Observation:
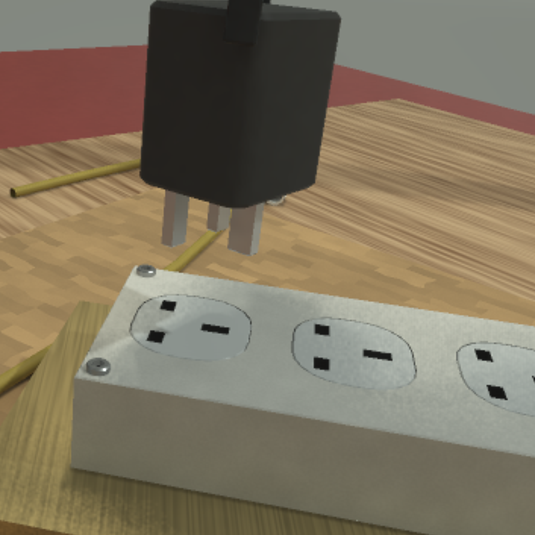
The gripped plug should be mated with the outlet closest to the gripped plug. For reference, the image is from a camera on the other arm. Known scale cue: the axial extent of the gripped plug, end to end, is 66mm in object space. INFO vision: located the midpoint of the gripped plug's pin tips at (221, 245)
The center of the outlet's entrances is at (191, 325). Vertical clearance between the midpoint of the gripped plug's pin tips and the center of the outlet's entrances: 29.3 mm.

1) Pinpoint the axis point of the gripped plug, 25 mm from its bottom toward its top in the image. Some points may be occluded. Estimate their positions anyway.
(230, 161)
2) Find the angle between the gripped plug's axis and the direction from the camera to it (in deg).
71
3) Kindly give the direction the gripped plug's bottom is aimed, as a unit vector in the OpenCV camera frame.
[-0.07, 0.90, 0.43]
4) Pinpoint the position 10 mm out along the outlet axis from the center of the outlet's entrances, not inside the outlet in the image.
(195, 297)
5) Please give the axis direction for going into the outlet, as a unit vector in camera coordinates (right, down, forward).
[-0.08, 0.87, 0.48]
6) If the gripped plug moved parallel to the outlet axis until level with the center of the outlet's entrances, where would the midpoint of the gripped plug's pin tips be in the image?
(210, 331)
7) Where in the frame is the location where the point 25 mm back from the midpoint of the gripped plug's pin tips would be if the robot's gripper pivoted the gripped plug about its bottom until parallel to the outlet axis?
(232, 162)
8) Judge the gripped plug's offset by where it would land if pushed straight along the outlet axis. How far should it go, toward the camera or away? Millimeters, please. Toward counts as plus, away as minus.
-3 mm
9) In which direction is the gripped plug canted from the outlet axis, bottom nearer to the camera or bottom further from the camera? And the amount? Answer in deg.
3 degrees nearer
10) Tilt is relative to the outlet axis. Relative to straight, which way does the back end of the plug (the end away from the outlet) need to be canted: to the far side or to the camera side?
Camera side
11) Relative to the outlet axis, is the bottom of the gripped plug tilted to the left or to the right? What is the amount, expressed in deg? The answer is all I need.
1 degree right
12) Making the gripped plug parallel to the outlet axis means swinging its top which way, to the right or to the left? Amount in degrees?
1 degree right
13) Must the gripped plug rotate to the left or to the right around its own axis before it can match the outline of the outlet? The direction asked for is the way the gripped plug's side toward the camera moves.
right
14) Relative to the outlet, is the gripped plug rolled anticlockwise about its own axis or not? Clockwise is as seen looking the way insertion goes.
no
